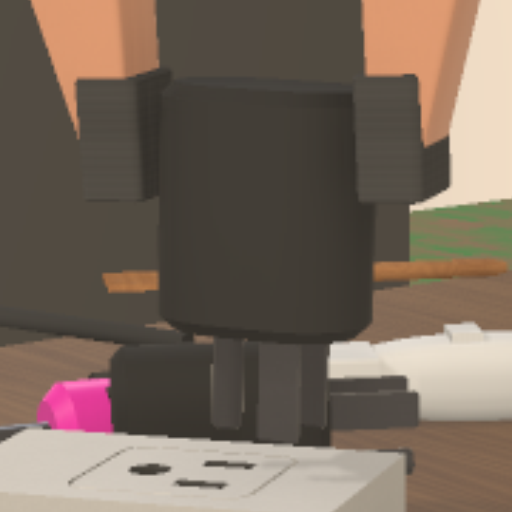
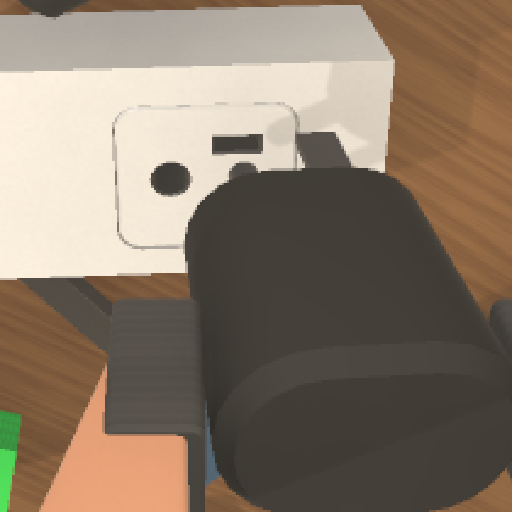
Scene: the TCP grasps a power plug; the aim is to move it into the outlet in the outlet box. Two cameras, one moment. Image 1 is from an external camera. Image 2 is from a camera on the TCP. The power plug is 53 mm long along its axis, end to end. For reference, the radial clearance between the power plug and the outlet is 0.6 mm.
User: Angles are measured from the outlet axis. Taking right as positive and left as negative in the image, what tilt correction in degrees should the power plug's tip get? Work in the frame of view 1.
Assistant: 3°
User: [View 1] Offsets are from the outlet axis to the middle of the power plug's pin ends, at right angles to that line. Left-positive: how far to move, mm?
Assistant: 12.2 mm
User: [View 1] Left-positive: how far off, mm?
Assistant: -12.2 mm
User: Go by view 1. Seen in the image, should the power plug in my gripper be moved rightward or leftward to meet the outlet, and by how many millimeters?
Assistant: Leftward, 12.2 mm
